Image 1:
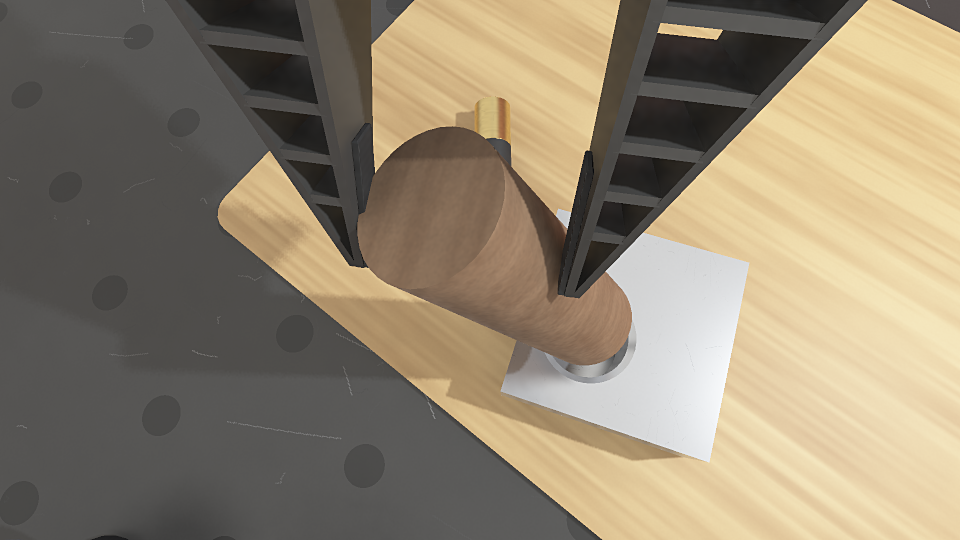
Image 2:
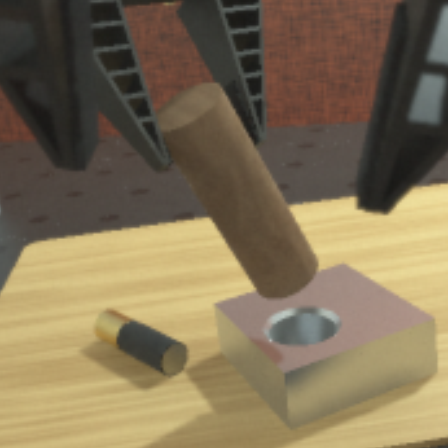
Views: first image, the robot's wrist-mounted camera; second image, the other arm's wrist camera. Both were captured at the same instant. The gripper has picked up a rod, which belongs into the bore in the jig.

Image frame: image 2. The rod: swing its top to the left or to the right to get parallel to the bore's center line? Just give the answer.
right
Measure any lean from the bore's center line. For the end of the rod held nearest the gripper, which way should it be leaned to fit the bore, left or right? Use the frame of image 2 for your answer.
right
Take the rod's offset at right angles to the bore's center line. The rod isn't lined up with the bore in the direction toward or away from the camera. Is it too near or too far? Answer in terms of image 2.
Too near
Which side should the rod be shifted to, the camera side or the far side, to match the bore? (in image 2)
The far side, 2.6 mm.
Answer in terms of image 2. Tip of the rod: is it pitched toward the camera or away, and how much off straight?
Away, 16°
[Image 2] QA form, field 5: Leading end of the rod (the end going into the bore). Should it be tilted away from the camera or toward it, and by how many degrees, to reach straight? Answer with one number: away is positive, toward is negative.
-16°
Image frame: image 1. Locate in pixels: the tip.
(584, 318)
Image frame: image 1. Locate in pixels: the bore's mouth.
(588, 335)
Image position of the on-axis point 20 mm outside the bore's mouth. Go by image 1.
(599, 323)
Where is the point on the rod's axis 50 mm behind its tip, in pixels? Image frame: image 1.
(505, 261)
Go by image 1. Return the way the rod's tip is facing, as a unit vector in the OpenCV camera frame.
[0.47, 0.29, 0.83]
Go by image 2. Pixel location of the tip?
(286, 273)
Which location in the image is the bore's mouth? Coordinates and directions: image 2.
(302, 325)
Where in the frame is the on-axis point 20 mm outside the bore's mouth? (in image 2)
(297, 277)
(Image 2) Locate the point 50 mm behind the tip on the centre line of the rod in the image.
(224, 170)
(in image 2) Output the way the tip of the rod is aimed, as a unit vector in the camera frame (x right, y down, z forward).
[0.44, 0.75, 0.49]
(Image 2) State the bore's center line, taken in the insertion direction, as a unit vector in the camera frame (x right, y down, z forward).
[0.12, 0.95, 0.28]
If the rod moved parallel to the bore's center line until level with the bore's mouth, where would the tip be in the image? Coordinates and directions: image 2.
(292, 329)
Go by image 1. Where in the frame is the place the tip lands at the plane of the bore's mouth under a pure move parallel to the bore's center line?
(573, 332)
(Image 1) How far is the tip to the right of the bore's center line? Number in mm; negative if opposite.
-4.5
